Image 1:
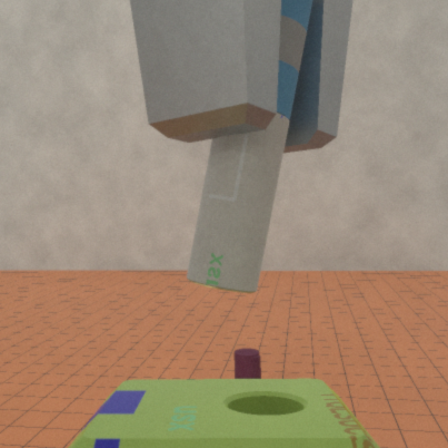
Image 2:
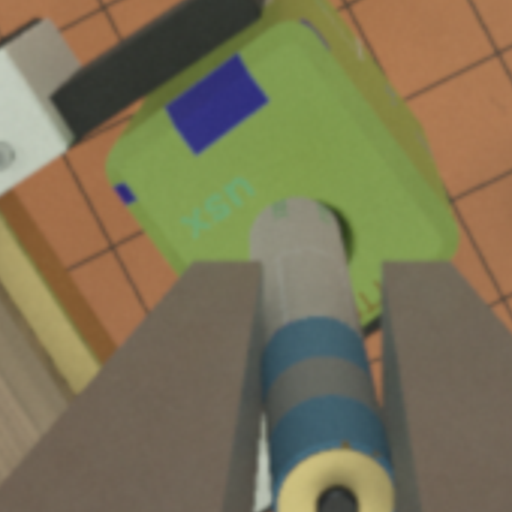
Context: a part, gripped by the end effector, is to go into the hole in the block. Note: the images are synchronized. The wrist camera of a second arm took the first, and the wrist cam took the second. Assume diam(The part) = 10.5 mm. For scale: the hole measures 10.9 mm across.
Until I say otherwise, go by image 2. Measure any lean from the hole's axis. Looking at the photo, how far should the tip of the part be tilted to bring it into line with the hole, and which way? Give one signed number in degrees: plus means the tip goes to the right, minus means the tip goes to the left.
6.1°
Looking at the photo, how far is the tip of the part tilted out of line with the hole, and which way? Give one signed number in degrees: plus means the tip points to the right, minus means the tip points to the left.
-6.1°
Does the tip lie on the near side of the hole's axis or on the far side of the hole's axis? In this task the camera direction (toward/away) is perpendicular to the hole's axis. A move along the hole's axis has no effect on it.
near side
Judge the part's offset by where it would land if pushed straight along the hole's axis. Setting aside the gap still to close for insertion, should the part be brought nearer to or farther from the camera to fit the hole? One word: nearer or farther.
farther
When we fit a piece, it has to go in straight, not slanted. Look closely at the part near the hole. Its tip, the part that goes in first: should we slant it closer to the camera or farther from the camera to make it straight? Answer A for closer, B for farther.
B
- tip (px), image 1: (221, 286)
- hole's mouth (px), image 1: (265, 402)
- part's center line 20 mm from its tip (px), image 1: (246, 150)
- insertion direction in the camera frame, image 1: [0.01, 1.00, 0.03]
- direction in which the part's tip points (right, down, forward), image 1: [-0.18, 0.98, 0.06]
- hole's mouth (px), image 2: (312, 245)
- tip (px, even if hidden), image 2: (294, 238)
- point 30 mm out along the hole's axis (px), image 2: (309, 339)
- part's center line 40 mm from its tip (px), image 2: (331, 469)
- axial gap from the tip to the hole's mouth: 16.5 mm
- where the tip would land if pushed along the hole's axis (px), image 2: (297, 197)
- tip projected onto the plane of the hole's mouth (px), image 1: (222, 398)
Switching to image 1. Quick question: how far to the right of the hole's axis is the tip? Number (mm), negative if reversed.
-6.2
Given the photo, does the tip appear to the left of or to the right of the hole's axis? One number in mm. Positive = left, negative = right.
6.2
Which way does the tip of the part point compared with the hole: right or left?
Left
